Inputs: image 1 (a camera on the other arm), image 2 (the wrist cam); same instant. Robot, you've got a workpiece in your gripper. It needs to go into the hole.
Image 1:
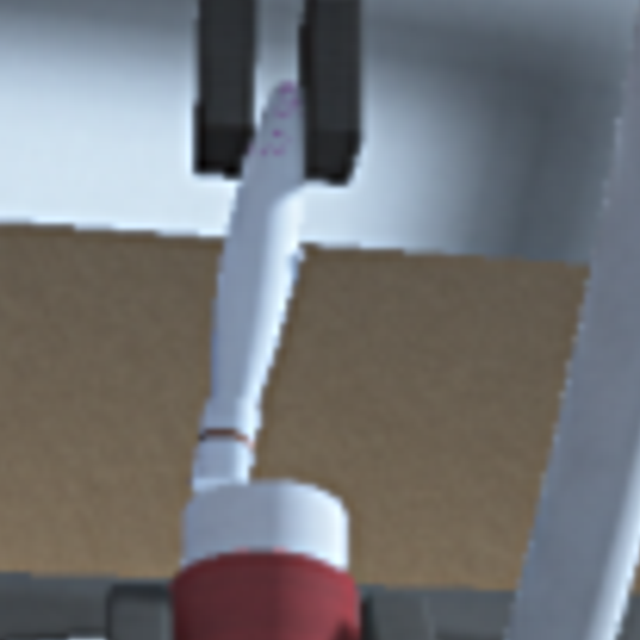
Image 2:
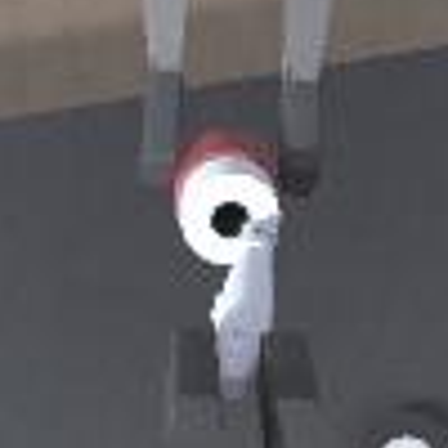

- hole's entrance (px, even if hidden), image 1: [262, 516]
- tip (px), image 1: [217, 490]
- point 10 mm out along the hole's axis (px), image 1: [264, 446]
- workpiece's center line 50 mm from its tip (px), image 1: [273, 169]
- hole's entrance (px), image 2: [230, 220]
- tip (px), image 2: [258, 234]
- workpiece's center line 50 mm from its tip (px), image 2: [238, 349]
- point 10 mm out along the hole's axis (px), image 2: [232, 239]
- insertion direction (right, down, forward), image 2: [0.05, -0.51, 0.86]
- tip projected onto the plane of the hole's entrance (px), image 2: [257, 226]
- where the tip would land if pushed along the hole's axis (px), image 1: [216, 518]
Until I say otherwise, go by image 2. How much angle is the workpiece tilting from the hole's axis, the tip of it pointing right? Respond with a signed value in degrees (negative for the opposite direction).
7
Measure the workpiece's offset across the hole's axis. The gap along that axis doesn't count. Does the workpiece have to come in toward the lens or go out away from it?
in
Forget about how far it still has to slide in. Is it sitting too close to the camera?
No
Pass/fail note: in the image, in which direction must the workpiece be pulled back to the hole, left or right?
Left
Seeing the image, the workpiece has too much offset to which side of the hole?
The right
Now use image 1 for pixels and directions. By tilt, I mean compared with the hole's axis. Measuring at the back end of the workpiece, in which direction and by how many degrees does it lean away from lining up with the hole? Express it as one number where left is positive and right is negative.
-8°
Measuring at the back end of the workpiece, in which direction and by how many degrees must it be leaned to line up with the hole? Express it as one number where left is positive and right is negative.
+8°
